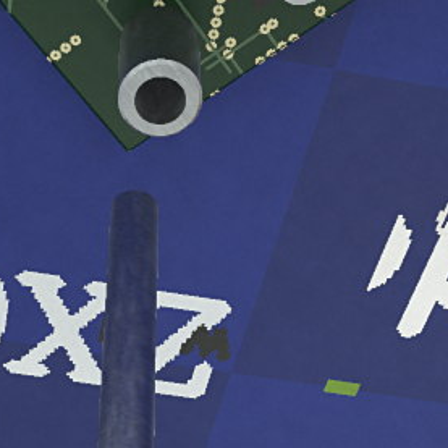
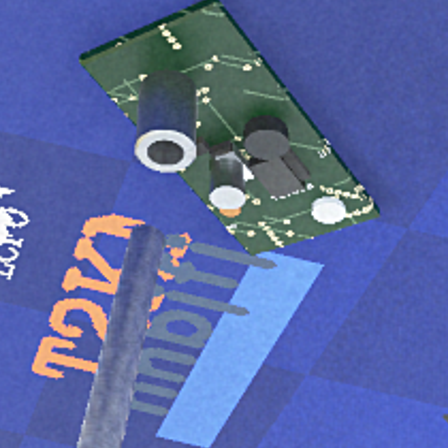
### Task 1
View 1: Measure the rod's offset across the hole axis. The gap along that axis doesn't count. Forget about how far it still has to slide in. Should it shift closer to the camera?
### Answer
Yes
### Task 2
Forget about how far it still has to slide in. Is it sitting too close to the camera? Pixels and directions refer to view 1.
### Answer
No
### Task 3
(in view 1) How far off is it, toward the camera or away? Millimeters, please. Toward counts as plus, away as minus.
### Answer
-2 mm
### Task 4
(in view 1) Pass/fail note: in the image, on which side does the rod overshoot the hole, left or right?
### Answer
Left
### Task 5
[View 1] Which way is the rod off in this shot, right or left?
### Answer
It's off to the left.
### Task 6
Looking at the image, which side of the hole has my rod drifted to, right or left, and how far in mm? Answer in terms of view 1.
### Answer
Left, 3 mm
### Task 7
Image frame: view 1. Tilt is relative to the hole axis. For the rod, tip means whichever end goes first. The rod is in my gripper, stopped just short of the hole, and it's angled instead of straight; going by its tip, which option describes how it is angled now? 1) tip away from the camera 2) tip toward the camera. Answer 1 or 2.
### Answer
2
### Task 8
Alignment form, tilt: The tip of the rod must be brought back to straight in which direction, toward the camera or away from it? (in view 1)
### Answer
The tip must be brought back 8.1° away from the camera.
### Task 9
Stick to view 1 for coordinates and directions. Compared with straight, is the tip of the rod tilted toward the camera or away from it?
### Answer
The tip is tilted 8.1° toward the camera.
